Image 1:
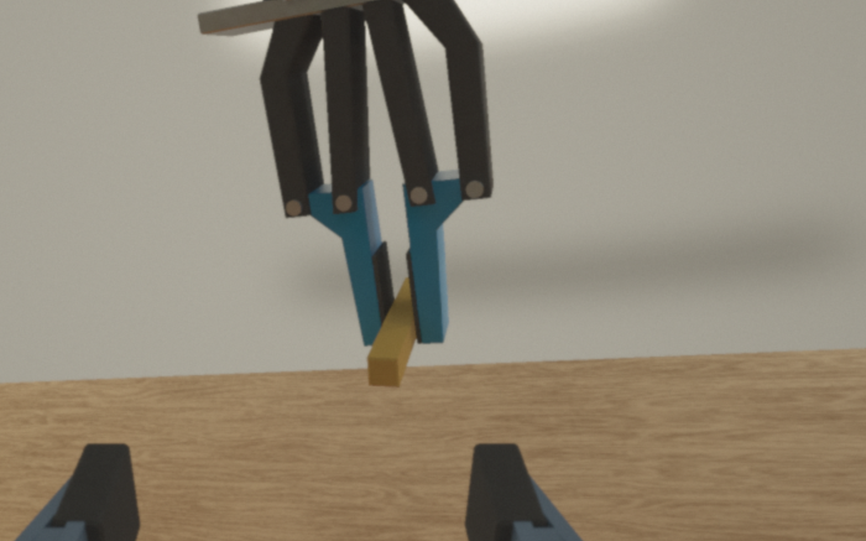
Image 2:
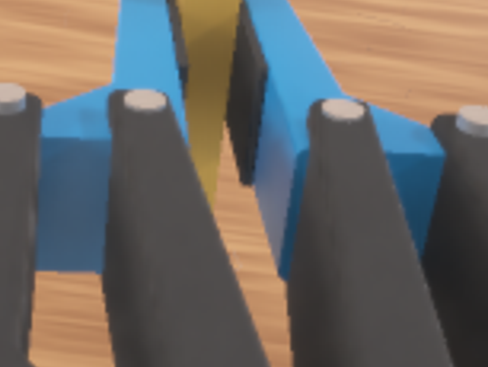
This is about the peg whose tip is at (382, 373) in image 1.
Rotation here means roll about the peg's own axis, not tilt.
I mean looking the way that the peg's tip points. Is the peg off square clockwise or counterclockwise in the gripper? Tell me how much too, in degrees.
5 degrees counterclockwise
